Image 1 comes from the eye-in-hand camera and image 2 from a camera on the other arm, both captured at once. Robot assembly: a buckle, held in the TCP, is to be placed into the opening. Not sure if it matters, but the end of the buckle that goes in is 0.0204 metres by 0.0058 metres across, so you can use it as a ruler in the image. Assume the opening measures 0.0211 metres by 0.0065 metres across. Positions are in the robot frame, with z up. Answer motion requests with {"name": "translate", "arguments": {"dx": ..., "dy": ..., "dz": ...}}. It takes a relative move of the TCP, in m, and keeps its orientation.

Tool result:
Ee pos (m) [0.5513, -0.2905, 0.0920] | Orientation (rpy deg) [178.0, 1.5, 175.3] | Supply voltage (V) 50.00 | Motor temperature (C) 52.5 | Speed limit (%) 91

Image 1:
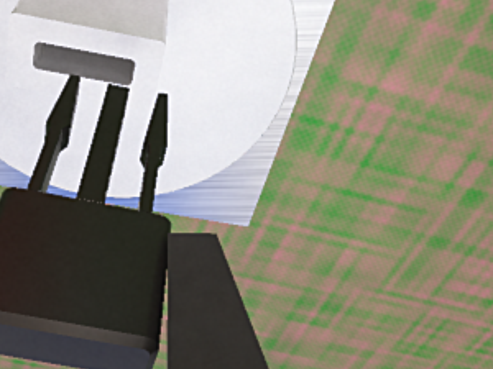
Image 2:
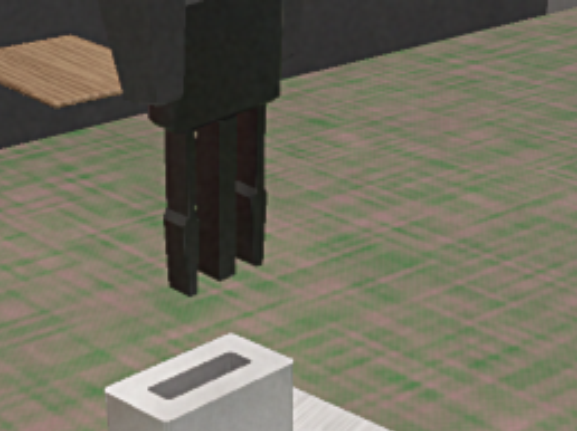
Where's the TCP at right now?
[0.5513, -0.2905, 0.0920]
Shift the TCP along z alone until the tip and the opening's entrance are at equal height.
{"name": "translate", "arguments": {"dx": 0.0000, "dy": 0.0000, "dz": -0.0157}}
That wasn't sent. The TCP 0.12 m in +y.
{"name": "translate", "arguments": {"dx": 0.0000, "dy": 0.1200, "dz": 0.0000}}
